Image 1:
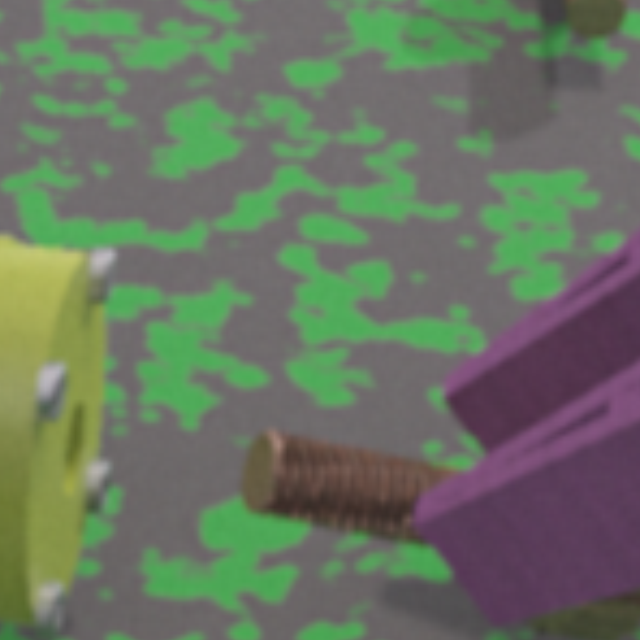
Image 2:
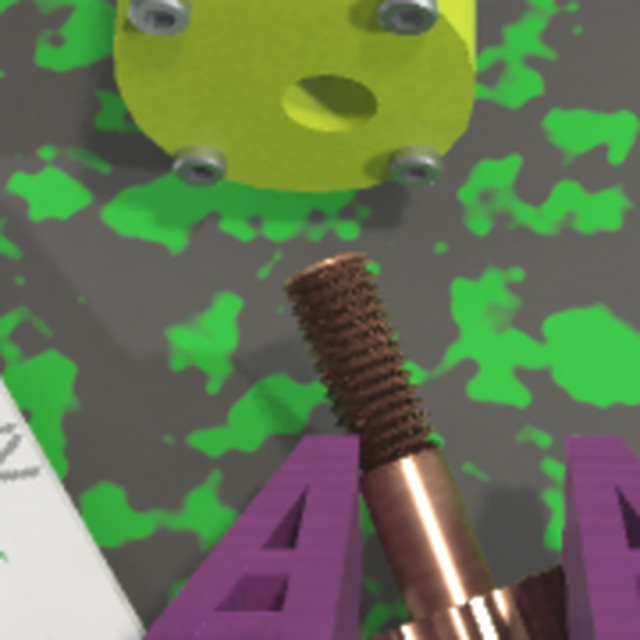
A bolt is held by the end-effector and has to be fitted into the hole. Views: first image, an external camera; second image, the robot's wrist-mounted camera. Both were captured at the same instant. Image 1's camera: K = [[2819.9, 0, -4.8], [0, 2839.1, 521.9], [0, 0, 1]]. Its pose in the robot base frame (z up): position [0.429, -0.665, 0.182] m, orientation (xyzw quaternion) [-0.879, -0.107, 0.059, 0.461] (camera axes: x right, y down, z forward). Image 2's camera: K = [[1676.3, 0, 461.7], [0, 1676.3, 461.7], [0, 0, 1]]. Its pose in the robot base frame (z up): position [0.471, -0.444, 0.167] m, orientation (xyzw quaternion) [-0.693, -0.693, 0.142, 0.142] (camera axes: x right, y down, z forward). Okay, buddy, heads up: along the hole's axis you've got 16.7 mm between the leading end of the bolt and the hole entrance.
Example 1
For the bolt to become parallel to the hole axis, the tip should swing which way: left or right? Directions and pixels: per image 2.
Right
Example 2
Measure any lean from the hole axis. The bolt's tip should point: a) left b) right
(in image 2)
b
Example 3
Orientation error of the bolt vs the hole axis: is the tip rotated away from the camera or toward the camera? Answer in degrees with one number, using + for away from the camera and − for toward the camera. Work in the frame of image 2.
-17
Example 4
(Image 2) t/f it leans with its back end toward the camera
false
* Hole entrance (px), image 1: (74, 447)
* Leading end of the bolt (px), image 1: (257, 471)
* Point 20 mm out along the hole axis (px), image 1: (293, 476)
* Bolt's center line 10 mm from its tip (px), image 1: (358, 491)
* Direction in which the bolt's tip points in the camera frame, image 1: [-0.94, -0.17, -0.29]
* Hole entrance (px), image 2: (330, 103)
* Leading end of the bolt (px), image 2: (324, 268)
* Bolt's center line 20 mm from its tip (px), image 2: (409, 489)
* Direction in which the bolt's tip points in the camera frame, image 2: [-0.36, -0.93, 0.06]
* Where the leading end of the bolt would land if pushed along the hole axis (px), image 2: (330, 103)
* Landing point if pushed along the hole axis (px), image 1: (74, 447)
